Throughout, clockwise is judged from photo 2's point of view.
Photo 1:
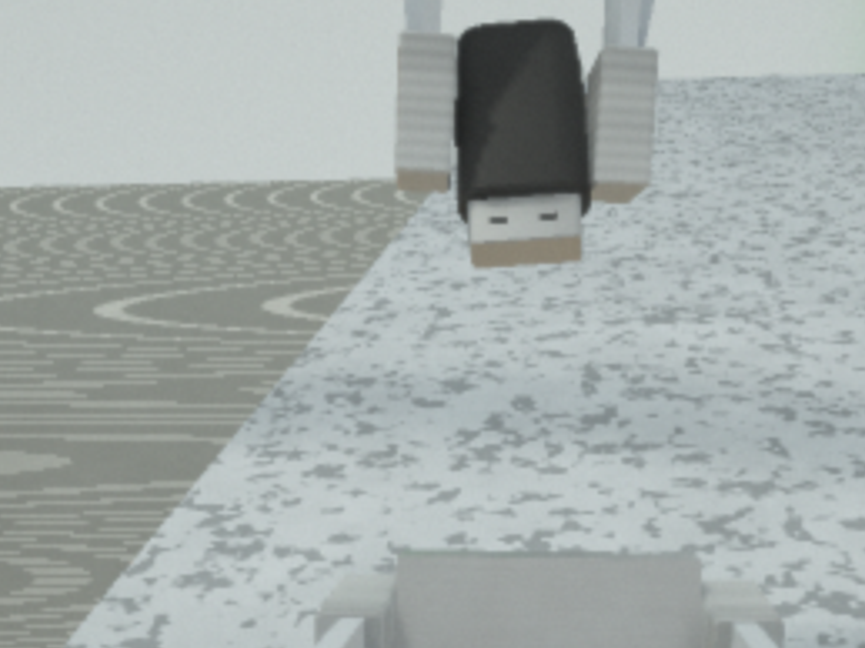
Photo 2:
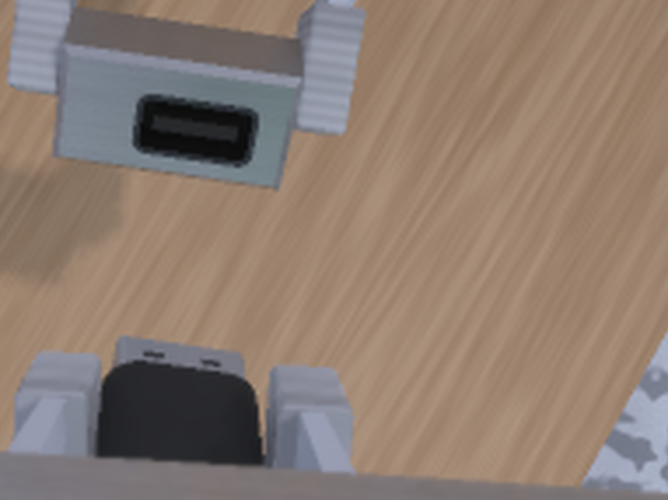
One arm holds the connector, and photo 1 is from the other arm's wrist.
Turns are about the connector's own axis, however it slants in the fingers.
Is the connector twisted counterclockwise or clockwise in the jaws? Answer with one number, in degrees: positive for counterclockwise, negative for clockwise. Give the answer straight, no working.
-8.7
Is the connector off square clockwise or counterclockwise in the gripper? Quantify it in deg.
clockwise, 8.7°
